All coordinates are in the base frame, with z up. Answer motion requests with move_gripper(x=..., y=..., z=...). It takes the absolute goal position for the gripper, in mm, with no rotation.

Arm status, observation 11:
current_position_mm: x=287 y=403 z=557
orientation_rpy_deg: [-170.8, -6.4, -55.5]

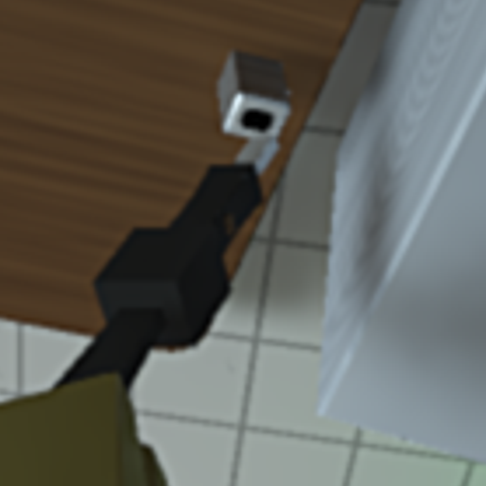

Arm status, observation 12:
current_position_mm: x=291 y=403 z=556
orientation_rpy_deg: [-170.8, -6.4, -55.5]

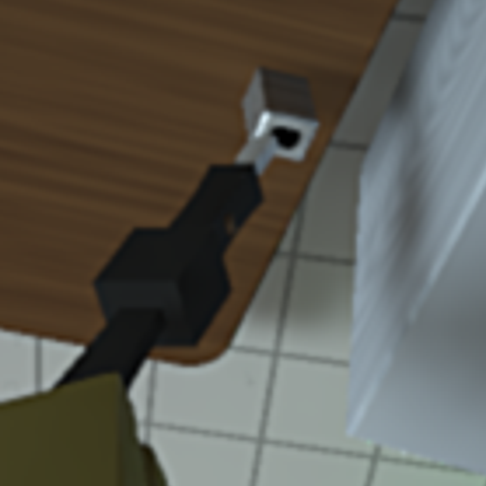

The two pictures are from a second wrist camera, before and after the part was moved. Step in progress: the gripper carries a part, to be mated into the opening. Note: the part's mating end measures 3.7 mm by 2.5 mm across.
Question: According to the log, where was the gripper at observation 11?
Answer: x=287 y=403 z=557

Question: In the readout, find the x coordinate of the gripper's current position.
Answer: 291
